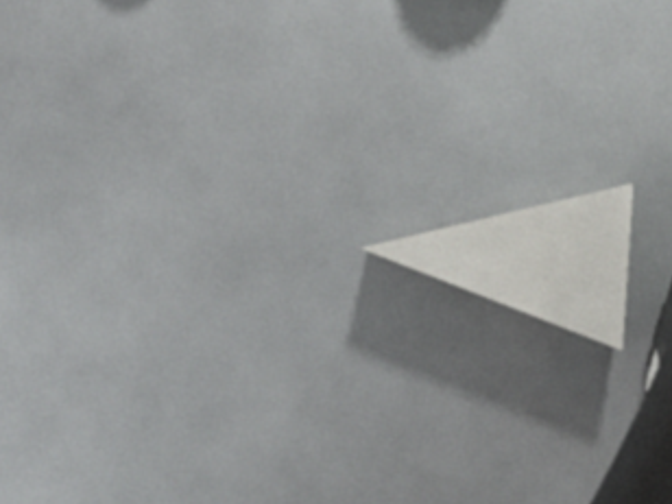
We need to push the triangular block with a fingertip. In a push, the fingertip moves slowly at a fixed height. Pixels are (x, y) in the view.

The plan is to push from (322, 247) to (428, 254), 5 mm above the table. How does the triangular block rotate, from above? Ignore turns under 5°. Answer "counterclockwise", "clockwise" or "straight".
straight
